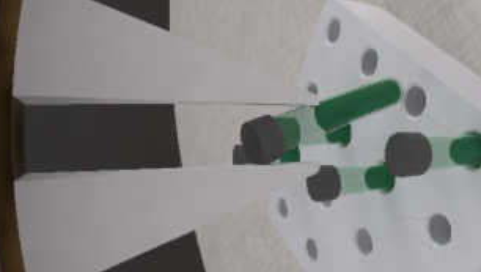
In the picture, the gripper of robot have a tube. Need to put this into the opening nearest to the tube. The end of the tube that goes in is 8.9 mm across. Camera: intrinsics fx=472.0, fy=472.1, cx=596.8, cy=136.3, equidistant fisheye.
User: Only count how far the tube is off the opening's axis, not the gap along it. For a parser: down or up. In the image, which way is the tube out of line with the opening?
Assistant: up
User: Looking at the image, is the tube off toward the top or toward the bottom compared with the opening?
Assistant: It's off toward the top of the image.
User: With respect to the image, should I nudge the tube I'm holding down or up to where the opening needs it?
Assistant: down
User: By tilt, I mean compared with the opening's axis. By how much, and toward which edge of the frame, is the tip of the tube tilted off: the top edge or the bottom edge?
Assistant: 17° toward the top edge
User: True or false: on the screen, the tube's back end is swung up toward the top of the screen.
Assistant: False
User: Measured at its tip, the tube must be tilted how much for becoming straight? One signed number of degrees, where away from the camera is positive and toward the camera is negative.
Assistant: -5°
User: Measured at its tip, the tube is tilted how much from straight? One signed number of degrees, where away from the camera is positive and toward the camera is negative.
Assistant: +5°
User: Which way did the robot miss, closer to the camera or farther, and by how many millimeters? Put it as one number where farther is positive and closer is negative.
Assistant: -2 mm
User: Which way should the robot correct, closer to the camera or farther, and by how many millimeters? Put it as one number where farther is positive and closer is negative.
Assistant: +2 mm
